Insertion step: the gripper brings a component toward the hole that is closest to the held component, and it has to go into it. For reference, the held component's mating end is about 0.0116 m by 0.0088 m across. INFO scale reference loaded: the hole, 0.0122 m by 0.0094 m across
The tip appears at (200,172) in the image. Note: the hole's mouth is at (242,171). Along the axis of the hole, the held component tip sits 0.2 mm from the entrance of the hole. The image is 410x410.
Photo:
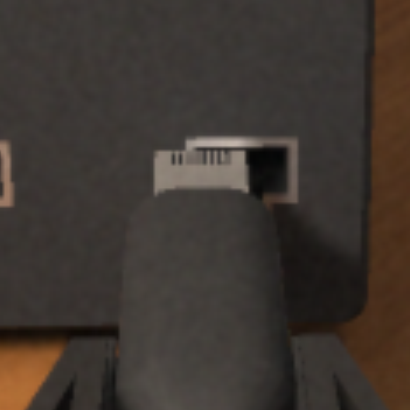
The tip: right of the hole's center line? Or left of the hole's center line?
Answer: left
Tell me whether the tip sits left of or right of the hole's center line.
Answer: left
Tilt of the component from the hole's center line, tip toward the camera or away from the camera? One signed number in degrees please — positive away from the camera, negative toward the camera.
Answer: -0.2
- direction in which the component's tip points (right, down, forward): [0.01, -0.32, 0.95]
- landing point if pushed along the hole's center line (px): (200,171)
